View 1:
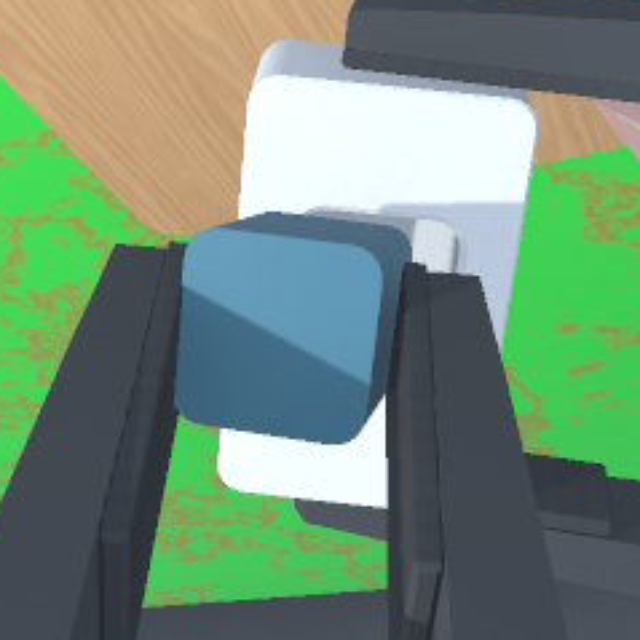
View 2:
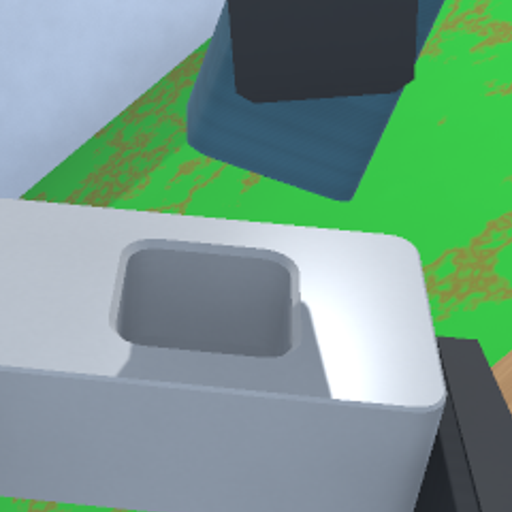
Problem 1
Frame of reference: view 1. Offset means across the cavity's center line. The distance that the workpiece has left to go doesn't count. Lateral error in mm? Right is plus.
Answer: -5.5 mm

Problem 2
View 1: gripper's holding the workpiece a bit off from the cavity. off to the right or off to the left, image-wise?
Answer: to the left

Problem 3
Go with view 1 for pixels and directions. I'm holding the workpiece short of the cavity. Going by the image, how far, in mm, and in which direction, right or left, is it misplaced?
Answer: 5.5 mm, left

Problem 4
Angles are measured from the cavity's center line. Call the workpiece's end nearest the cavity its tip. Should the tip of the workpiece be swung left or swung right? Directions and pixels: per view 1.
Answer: It should be swung left.

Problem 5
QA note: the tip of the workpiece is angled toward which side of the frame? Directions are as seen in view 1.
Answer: Right

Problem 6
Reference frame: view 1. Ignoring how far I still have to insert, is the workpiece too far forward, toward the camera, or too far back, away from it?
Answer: It's too far forward.

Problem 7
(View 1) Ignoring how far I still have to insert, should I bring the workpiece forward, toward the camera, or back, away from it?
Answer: I should bring it back.

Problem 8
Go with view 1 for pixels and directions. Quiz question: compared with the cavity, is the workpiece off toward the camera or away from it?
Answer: Toward it

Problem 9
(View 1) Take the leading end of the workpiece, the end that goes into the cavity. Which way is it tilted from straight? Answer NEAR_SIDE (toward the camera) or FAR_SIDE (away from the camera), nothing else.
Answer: FAR_SIDE

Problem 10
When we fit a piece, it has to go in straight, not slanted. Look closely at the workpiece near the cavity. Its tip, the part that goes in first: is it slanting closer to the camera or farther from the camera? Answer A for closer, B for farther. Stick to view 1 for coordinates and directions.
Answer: B
